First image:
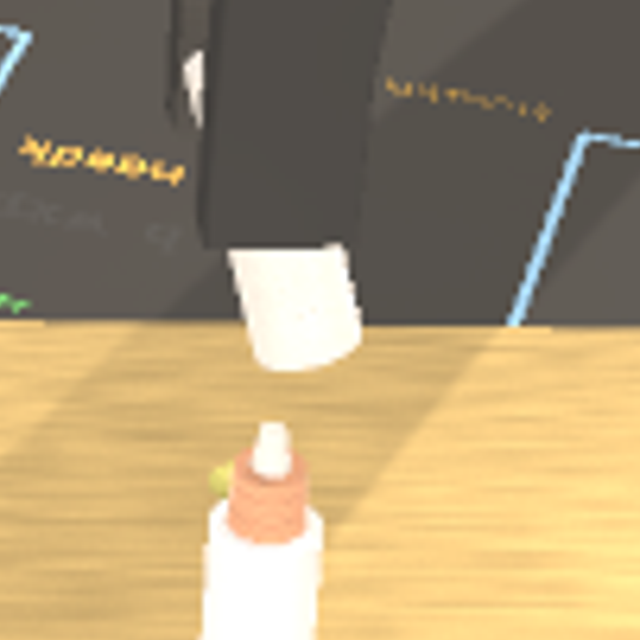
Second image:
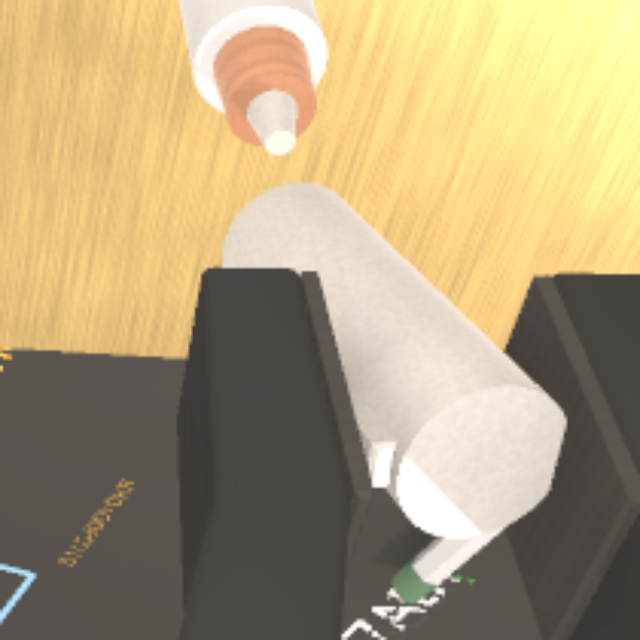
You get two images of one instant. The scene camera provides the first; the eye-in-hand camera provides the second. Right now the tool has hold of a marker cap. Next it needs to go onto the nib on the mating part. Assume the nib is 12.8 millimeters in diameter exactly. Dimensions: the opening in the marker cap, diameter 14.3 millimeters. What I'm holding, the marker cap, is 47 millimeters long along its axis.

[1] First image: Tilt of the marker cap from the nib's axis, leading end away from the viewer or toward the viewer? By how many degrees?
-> 8° toward

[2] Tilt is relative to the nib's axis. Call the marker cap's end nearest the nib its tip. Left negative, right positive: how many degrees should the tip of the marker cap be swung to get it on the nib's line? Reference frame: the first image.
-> -17°

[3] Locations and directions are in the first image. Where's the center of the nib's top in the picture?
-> (273, 427)

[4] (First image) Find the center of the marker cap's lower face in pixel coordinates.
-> (309, 347)

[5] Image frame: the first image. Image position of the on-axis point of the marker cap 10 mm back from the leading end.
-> (294, 286)

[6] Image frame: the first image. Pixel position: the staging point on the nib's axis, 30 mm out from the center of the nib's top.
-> (287, 257)

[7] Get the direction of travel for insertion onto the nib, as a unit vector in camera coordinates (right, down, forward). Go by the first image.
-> [-0.08, 0.78, 0.62]

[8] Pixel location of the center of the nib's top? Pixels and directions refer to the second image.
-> (279, 142)

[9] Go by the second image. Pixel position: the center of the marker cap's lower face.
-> (287, 245)

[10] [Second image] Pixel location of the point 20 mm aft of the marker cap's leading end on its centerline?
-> (358, 323)

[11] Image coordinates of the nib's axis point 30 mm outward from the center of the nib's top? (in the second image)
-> (321, 306)

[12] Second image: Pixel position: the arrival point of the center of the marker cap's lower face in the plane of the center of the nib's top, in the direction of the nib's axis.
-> (269, 170)

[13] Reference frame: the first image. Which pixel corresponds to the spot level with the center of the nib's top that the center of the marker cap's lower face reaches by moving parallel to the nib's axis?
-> (302, 429)

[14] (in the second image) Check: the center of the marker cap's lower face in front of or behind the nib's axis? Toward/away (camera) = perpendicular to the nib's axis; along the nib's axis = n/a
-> Behind

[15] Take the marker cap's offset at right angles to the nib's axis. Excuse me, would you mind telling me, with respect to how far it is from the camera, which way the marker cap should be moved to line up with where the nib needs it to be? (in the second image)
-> Nearer the camera
